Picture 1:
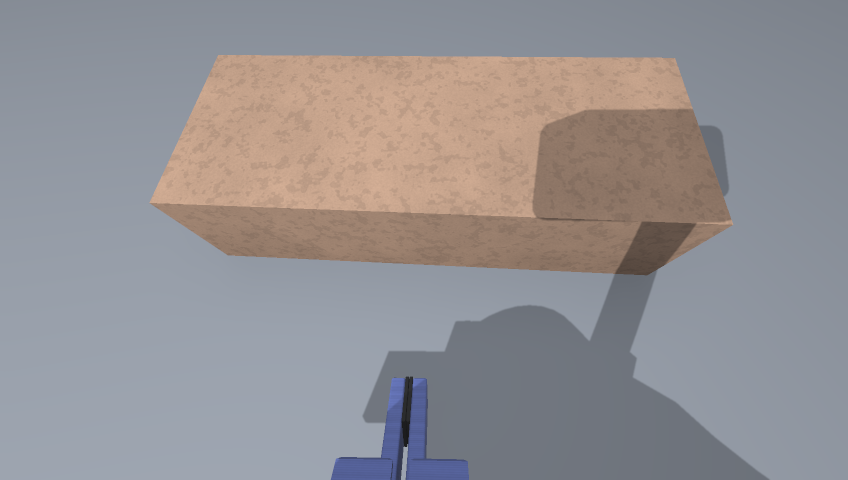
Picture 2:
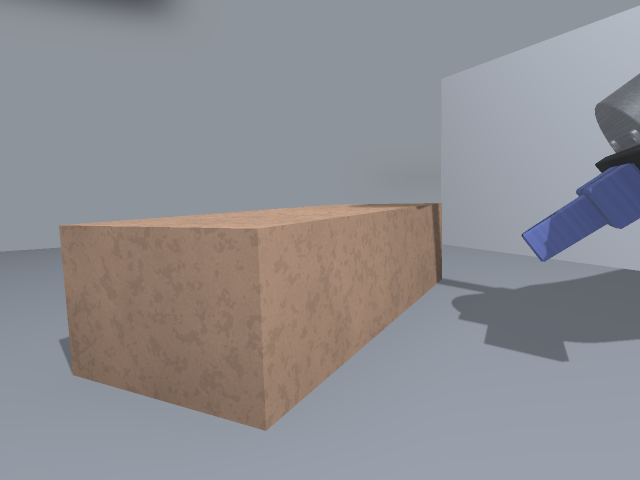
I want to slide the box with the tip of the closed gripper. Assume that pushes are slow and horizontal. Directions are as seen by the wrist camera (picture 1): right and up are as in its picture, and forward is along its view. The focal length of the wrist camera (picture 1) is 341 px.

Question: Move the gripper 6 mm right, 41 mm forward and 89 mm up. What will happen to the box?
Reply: It slides along with almost no turn.

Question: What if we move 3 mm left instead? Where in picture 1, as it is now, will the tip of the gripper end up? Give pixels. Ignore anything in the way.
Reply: [402, 389]

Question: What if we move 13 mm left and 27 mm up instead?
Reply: [372, 308]

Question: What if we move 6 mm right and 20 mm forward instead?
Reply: [428, 366]
